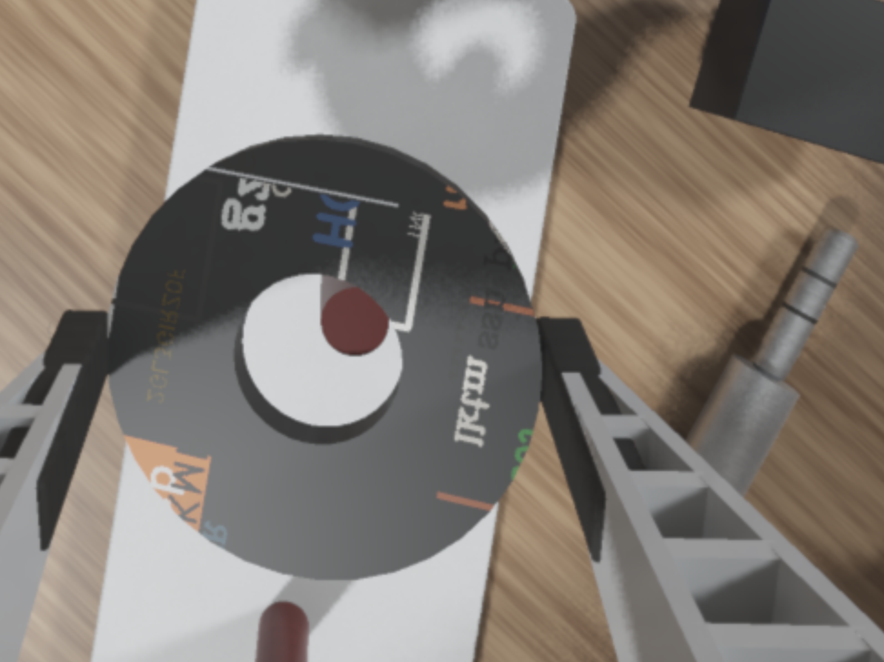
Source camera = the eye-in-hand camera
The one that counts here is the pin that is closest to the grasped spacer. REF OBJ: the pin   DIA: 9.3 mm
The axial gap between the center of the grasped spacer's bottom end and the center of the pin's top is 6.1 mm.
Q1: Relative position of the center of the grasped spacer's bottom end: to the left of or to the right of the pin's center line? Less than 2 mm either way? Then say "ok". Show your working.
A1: Leading end at (322, 344), pin at (354, 322)
Gap along the axis ≈ 6.1 mm
Pushed straight on, it lands at (322, 329)
Its miss has a component of 32.5 px to the left
Scale that way ≈ 7.47 px/mm
Offset = 32.5 / 7.47 = 4.4 mm
Final answer: left
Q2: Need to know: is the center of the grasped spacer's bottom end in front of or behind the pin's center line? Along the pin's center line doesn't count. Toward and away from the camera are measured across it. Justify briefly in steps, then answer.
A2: Leading end at (322, 344), pin at (354, 322)
Gap along the axis ≈ 6.1 mm
Pushed straight on, it lands at (322, 329)
Its miss has a component of 5.8 px away from the viewer
Scale that way ≈ 7.48 px/mm
Offset = 5.8 / 7.48 = 0.8 mm
Final answer: behind
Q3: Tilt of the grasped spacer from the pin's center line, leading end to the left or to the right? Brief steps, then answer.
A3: Leading end at (322, 344)
10 mm back along its center line: (311, 372)
If it were straight, that would be at (322, 372)
The difference has a component of 11.0 px to the left
At about 8.45 px/mm, that's 11.0 / 8.45 = 1.3 mm
Its rear end leans asin(1.3 / 10) = 7° that way, so its leading end points to the right
Final answer: right
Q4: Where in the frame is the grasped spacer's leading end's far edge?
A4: (333, 555)
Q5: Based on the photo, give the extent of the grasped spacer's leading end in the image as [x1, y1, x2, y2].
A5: [120, 134, 537, 554]
